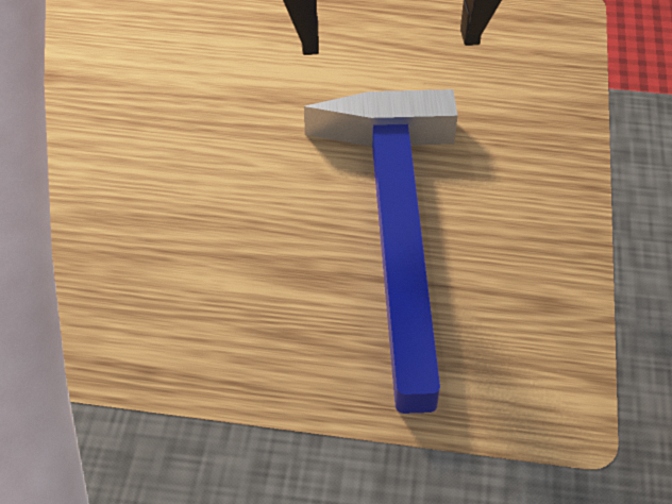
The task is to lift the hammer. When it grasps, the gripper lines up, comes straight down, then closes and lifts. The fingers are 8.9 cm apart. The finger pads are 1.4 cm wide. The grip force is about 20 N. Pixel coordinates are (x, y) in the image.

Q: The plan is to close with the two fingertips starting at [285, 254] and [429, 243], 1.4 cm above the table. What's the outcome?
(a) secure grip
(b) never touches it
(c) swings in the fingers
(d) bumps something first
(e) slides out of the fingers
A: c
